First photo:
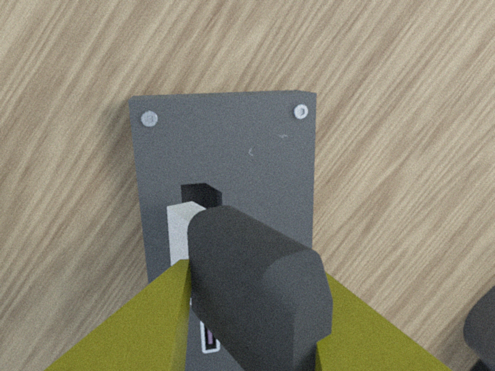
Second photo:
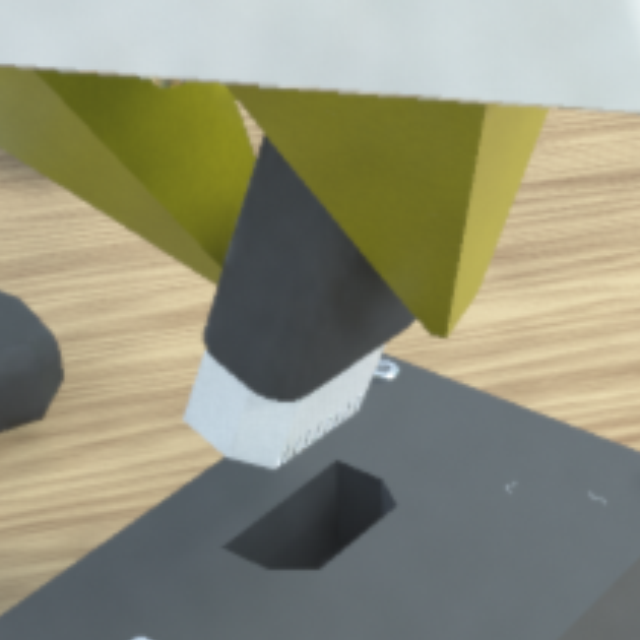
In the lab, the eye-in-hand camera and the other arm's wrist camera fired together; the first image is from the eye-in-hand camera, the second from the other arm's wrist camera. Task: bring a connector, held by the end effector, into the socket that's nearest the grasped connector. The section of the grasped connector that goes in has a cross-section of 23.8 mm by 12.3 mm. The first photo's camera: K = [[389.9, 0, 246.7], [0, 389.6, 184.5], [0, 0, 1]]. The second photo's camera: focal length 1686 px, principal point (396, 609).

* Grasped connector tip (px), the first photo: (189, 241)
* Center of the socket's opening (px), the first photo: (203, 218)
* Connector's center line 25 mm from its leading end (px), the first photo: (234, 277)
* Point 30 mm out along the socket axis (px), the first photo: (214, 261)
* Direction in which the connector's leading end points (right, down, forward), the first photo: [-0.55, -0.23, 0.81]
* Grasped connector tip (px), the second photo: (281, 410)
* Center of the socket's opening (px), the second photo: (319, 519)
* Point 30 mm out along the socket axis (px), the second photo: (313, 319)
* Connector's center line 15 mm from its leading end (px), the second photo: (312, 327)
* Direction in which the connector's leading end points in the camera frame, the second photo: [-0.30, 0.58, 0.76]
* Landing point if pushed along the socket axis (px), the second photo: (285, 506)
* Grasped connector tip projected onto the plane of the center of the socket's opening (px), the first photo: (186, 221)

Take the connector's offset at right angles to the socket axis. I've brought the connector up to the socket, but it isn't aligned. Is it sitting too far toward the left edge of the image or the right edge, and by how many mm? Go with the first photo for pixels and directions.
The left edge, 5.4 mm

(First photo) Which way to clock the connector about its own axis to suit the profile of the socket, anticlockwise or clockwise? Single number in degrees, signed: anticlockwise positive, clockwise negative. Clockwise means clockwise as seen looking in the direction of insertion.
1

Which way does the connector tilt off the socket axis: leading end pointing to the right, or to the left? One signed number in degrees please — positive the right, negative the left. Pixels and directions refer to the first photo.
-21

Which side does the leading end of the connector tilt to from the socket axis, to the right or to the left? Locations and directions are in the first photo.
Left

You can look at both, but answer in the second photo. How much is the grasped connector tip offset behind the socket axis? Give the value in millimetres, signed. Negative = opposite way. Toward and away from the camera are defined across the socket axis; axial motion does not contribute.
3.1

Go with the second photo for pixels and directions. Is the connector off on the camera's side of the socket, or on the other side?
the other side
